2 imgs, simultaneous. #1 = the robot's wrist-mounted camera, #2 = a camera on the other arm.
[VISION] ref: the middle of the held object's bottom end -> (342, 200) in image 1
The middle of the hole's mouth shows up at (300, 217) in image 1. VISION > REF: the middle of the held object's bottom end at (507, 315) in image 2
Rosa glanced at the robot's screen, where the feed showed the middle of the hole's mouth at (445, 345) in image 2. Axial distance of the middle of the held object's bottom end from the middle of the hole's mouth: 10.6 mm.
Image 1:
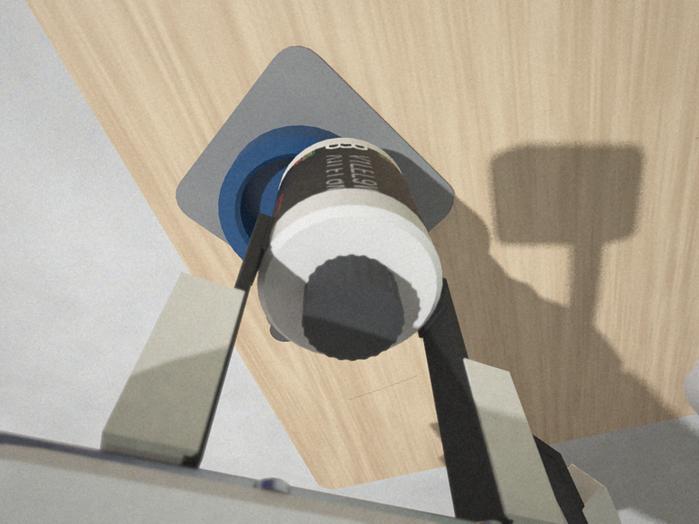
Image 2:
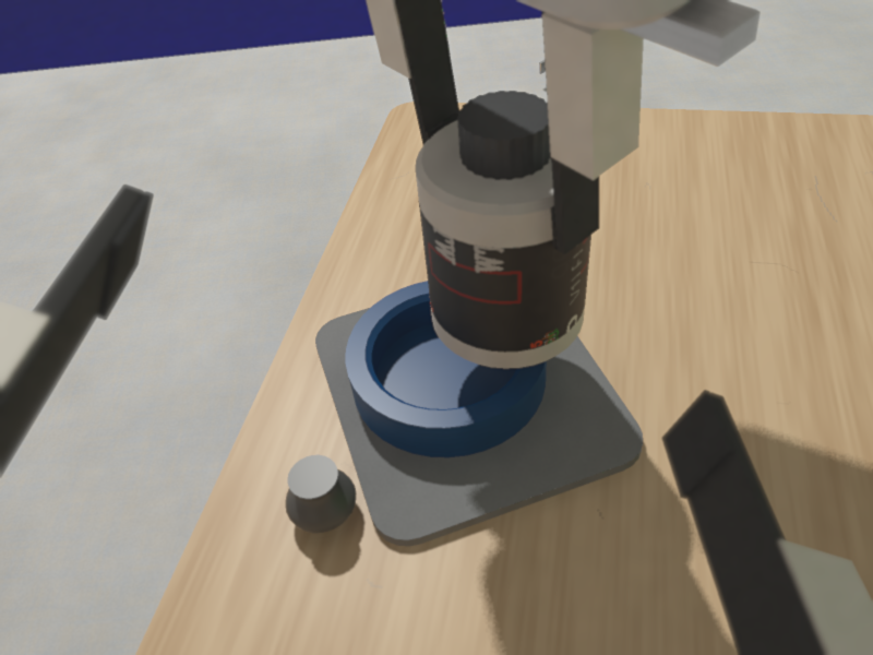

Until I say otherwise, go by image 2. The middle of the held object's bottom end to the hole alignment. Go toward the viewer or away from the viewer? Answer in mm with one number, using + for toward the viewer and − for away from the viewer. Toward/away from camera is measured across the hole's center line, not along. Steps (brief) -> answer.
Image 2: leading end at (507, 315), hole at (445, 345)
Image 1: leading end at (342, 200), hole at (300, 217)
Let g be the gap along the axis, d the offset away from image 2's camera, and s the offset to the right in image 2
s ≈ 21.5 mm
In image 2 it looks 7.9 mm out along the axis: 0.68 g + 0.73 d - 0.05 s = 7.9
In image 1 it looks -8.8 mm out along the axis: 0.44 g - 0.7 d - 0.56 s = -8.8
Solving: g = 10.8 mm, d = 2.2 mm
=> 2.2
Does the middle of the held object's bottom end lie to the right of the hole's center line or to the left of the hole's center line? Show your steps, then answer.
Leading end at (507, 315), hole at (445, 345)
Gap along the axis ≈ 10.6 mm
Pushed straight in, it lands at (507, 337)
Its miss has a component of 62.8 px to the right
Scale that way ≈ 2.92 px/mm
Offset = 62.8 / 2.92 = 21.5 mm
=> right
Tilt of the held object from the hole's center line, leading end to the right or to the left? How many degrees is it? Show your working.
Leading end at (507, 315)
50 mm back along its center line: (505, 191)
If it were straight, that would be at (505, 191)
The difference has a component of 0.8 px to the right
At about 3.53 px/mm, that's 0.8 / 3.53 = 0.2 mm
Its rear end leans asin(0.2 / 50) = 0° that way
=> 0 degrees
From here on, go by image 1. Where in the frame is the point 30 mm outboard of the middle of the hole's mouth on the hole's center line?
(296, 252)
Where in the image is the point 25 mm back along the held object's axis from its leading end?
(345, 229)
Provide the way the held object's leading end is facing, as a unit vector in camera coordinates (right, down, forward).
[-0.05, -0.53, 0.85]
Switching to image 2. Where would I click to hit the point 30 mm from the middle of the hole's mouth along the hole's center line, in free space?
(438, 281)
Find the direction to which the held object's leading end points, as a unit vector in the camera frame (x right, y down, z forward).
[0.07, 0.70, 0.71]
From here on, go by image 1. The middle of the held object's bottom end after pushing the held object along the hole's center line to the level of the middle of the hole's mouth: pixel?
(342, 189)
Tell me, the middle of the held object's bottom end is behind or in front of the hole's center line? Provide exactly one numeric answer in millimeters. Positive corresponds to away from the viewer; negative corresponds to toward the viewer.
-13.3
